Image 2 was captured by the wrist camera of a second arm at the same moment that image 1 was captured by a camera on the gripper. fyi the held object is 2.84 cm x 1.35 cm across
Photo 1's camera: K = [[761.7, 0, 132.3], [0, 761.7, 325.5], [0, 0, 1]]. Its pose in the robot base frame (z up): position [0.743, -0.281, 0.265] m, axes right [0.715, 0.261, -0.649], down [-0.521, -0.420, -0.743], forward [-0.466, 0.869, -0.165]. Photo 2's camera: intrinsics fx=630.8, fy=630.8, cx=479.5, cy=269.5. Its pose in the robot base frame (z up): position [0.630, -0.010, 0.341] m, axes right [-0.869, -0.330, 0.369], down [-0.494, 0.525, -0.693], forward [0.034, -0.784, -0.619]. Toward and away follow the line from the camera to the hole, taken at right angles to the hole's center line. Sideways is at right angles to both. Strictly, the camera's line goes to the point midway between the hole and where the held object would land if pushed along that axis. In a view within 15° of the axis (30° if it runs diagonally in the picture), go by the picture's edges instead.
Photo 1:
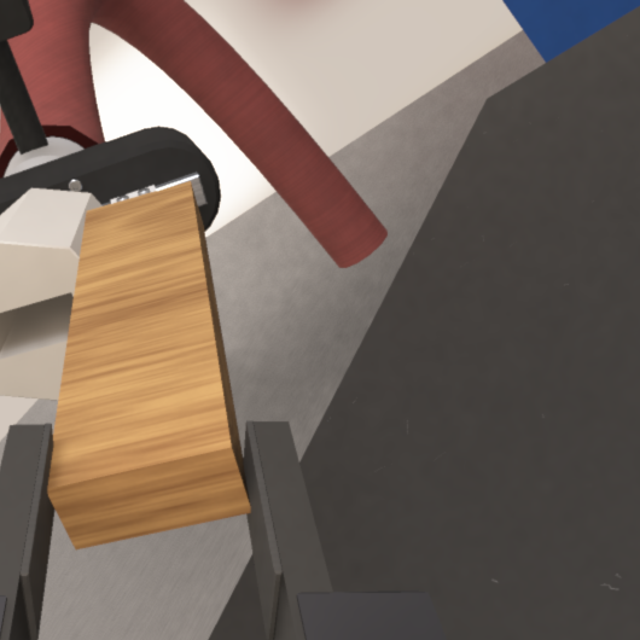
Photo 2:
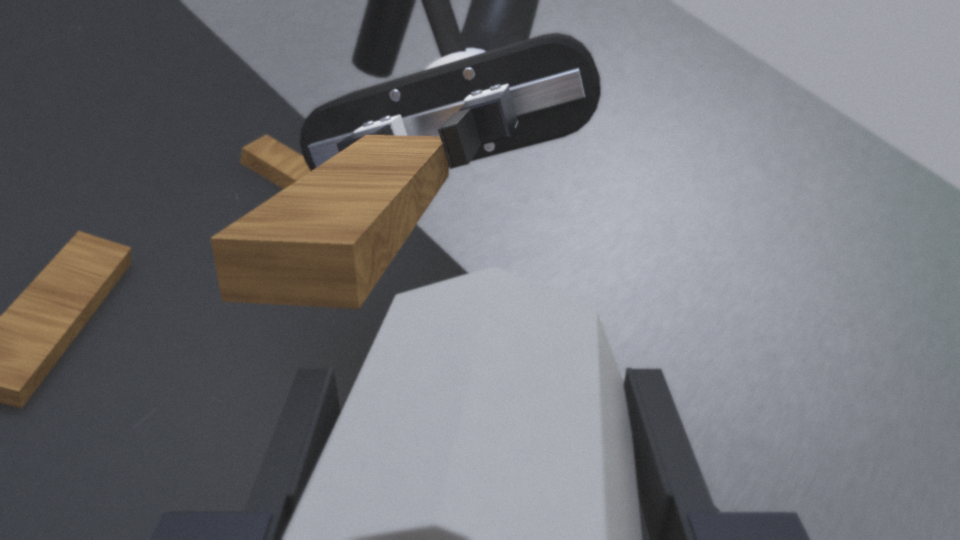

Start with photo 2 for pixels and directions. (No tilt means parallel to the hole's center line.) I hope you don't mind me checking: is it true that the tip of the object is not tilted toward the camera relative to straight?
No
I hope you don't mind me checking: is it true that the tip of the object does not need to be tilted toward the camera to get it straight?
Yes
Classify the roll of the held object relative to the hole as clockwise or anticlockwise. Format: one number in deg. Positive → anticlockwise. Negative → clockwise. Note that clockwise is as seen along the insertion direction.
-1
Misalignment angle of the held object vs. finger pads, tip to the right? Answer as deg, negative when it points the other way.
0
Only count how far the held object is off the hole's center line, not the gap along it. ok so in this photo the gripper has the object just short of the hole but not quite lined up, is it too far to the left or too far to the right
too far to the left
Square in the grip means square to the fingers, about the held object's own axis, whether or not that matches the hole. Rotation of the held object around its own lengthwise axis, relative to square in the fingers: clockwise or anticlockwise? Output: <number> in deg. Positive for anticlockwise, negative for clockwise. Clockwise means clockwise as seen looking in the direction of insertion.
+16
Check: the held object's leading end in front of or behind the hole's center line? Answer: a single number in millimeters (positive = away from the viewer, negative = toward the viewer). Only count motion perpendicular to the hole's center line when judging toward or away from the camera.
-4
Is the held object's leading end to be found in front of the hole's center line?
Yes
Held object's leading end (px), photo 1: (145, 219)
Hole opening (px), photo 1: (33, 327)
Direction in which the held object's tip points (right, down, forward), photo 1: [0.01, -0.53, 0.85]
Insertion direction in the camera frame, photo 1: [0.05, -0.43, 0.90]
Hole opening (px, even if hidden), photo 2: (492, 381)
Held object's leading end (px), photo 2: (285, 273)
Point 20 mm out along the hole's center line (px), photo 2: (502, 324)
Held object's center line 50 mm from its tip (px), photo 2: (361, 199)
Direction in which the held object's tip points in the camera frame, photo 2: [-0.13, 0.39, -0.91]
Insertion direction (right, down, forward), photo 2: [-0.13, 0.50, -0.85]
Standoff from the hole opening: 1 mm
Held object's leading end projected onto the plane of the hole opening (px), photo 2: (282, 276)
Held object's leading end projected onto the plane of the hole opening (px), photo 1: (145, 217)
